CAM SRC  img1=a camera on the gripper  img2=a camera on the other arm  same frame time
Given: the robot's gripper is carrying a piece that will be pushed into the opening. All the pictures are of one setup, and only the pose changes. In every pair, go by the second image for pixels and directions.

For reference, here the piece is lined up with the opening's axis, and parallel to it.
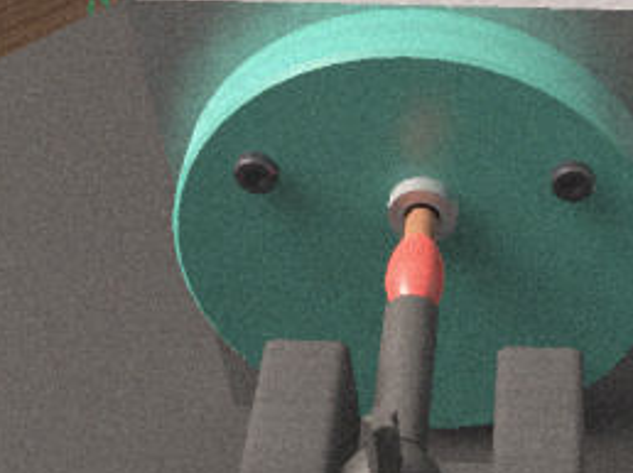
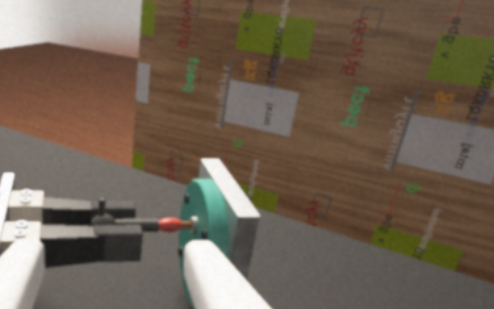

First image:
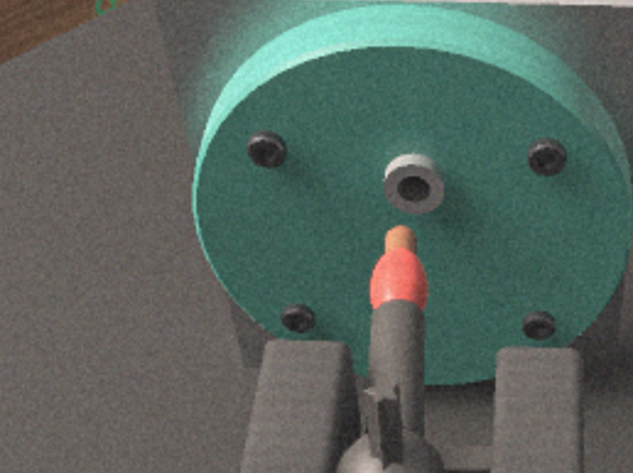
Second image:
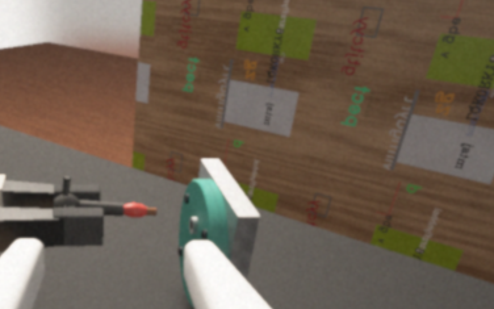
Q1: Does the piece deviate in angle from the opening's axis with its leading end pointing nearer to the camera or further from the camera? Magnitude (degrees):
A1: Further, 6 degrees

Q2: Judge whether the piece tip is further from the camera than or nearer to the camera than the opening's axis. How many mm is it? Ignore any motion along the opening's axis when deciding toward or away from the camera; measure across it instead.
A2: Nearer, 3.8 mm

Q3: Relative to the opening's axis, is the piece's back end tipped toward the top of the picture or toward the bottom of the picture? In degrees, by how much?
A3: Up, 4 degrees

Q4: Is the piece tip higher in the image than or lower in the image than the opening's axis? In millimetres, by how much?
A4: Higher, 6.8 mm

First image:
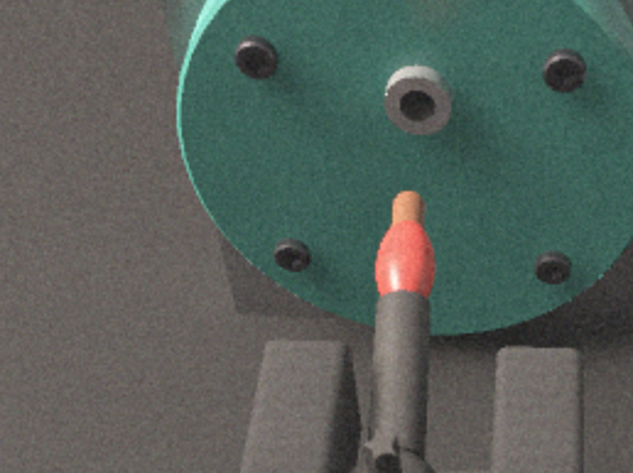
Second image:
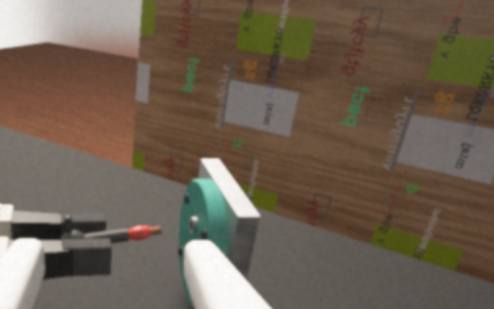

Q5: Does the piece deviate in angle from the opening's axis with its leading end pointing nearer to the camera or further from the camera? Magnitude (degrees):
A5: 0 degrees

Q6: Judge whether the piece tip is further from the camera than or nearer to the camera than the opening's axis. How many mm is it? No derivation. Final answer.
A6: Further, 0.9 mm

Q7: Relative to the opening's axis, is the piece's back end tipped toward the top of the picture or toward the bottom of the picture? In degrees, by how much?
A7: Down, 7 degrees

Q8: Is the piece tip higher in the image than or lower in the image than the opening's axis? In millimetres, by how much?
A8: Lower, 2.5 mm

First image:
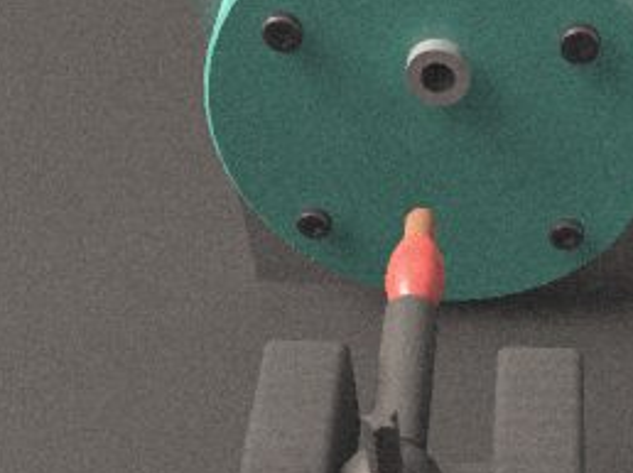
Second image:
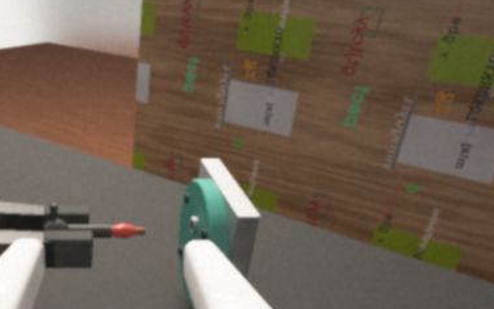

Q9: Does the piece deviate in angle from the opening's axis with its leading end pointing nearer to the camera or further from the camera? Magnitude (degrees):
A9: Further, 2 degrees

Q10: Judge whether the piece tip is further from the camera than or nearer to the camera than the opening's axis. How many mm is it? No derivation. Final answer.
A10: Further, 1.7 mm

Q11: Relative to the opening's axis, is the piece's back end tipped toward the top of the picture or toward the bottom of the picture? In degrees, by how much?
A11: Up, 1 degree

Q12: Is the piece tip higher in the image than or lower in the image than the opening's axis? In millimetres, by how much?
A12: Lower, 3.0 mm

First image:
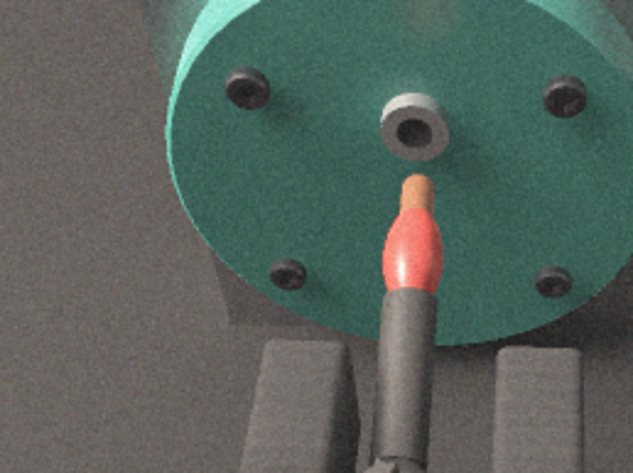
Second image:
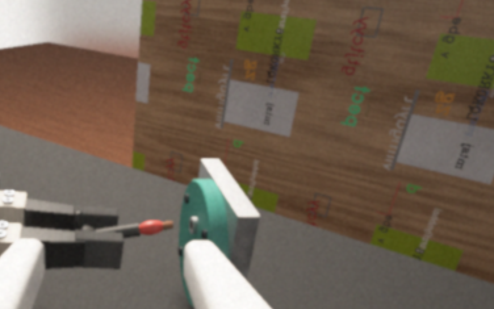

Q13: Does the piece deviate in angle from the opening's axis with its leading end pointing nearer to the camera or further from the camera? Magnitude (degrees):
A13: Nearer, 4 degrees

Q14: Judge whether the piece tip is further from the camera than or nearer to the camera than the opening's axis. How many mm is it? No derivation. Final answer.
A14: Nearer, 1.7 mm

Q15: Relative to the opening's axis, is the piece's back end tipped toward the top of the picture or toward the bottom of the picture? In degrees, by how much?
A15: Down, 8 degrees

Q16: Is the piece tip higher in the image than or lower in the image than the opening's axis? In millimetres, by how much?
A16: Higher, 0.3 mm
